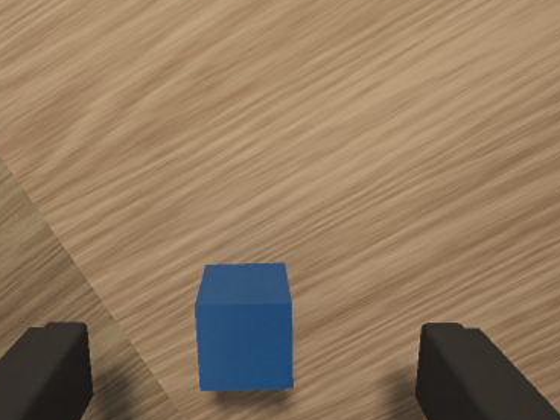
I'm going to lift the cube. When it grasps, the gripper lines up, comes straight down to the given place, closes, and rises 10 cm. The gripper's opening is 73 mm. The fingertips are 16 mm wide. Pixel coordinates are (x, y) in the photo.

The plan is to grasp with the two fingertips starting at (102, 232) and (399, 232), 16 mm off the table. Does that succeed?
No
